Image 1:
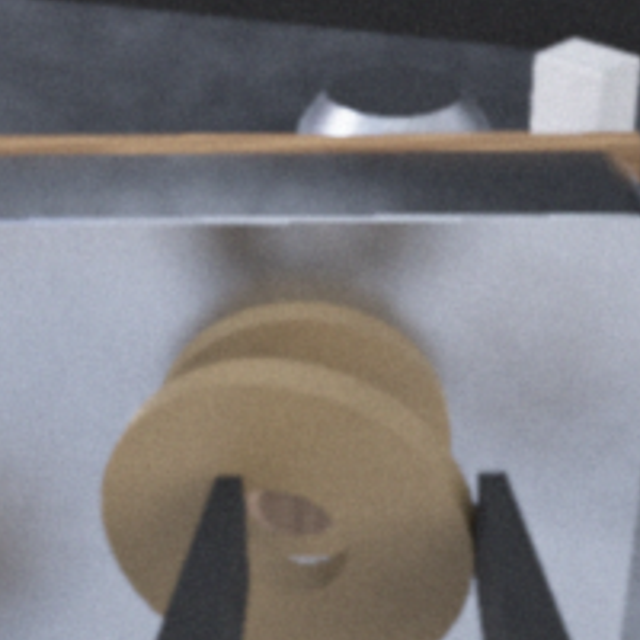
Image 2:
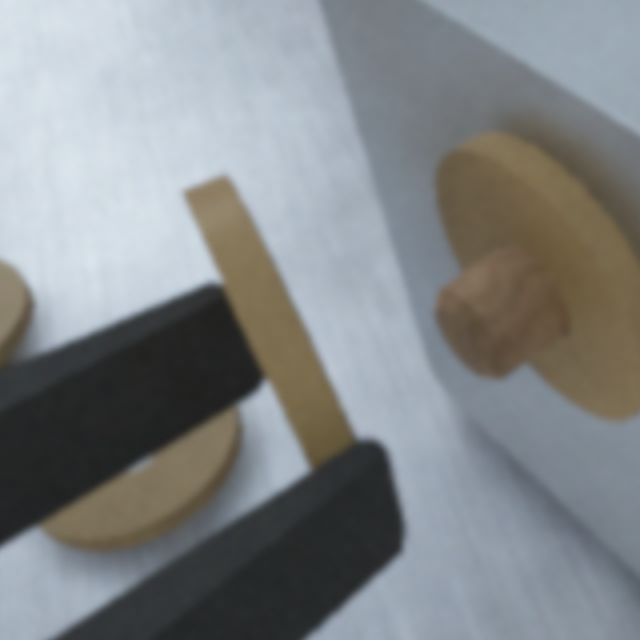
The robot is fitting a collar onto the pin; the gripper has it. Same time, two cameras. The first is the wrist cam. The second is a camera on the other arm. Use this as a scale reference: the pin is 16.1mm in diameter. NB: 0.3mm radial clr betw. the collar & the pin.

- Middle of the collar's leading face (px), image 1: [293, 512]
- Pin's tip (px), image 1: [298, 505]
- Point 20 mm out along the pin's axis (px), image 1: [291, 607]
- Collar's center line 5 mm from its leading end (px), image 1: [283, 539]
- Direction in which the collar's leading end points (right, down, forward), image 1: [0.19, -0.45, 0.87]
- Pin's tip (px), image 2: [460, 342]
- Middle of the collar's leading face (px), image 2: [309, 352]
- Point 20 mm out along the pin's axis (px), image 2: [342, 426]
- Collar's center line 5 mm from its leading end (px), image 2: [270, 370]
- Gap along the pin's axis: 20.3 mm
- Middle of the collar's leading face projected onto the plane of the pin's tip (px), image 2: [442, 264]
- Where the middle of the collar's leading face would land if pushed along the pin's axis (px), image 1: [300, 414]

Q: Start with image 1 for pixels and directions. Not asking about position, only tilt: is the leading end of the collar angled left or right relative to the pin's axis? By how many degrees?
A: Right, 12°

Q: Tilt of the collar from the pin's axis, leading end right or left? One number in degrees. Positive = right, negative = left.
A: 12

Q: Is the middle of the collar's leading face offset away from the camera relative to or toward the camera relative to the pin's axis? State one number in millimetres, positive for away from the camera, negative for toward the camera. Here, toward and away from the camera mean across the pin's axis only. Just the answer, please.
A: -17.0

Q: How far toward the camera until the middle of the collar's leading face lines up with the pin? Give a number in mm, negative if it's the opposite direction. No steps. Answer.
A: -17.0

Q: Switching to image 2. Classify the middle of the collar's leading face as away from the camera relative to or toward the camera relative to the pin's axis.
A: Toward

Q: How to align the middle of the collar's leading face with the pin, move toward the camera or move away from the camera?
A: Away
